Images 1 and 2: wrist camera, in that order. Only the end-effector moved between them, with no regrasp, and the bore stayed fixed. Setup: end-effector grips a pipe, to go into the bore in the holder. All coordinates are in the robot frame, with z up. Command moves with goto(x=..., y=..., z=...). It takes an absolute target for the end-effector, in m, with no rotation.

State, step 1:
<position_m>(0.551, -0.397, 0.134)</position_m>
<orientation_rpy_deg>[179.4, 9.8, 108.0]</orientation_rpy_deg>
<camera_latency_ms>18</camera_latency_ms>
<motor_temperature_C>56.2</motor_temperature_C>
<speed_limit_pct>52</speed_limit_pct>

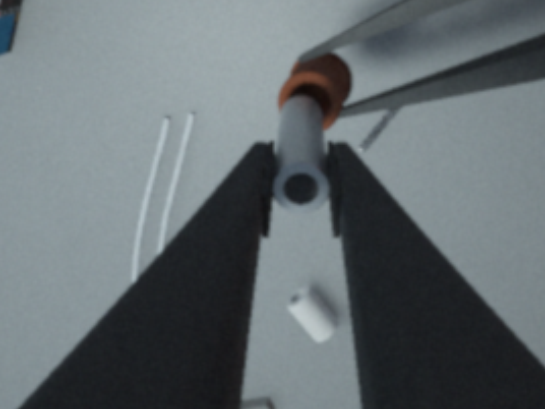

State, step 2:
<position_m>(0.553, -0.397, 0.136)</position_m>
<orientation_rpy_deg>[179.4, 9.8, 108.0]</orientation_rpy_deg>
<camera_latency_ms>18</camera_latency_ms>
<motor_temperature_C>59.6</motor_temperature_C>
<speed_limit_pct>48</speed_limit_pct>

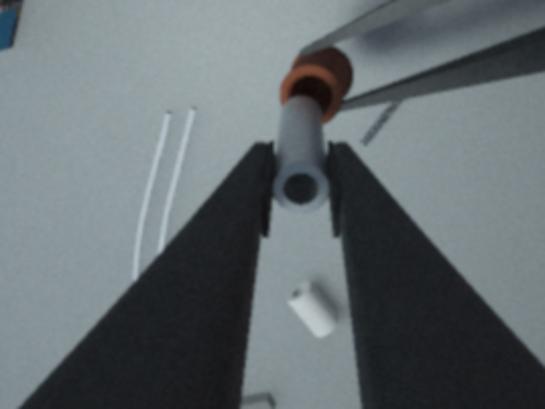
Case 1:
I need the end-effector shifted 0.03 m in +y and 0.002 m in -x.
goto(x=0.551, y=-0.367, z=0.136)
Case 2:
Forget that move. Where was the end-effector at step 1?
(0.551, -0.397, 0.134)
